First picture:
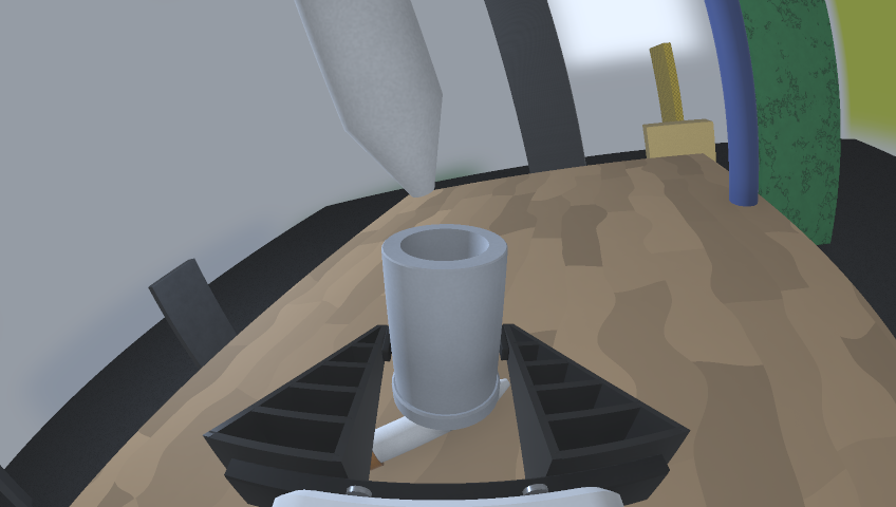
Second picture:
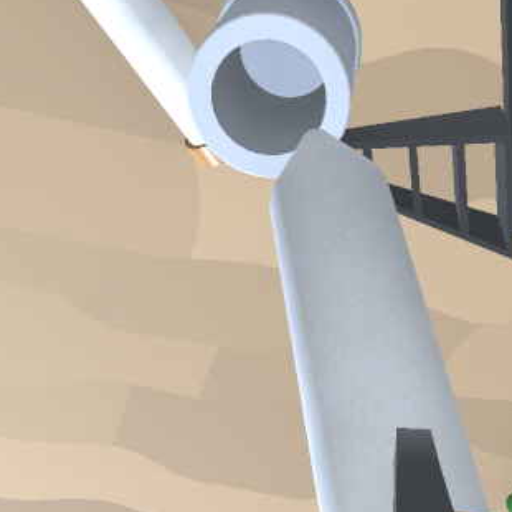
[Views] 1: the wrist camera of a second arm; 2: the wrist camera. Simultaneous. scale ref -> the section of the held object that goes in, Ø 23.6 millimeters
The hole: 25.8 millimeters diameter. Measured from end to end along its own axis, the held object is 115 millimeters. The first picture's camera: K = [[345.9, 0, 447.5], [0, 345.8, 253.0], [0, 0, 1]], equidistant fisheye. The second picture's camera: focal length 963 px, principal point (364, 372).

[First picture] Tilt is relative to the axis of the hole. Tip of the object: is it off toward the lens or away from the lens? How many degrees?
Away from the lens, 8°
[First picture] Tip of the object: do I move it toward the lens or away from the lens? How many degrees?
Toward the lens, 8°
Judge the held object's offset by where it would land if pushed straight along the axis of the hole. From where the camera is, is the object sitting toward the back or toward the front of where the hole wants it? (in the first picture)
front
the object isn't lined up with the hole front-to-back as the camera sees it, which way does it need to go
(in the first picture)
back, away from the camera
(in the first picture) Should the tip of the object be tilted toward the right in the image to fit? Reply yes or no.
no
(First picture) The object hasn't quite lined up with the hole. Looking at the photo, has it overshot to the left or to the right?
It has overshot to the left.
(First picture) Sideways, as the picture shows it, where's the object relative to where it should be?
Too far left
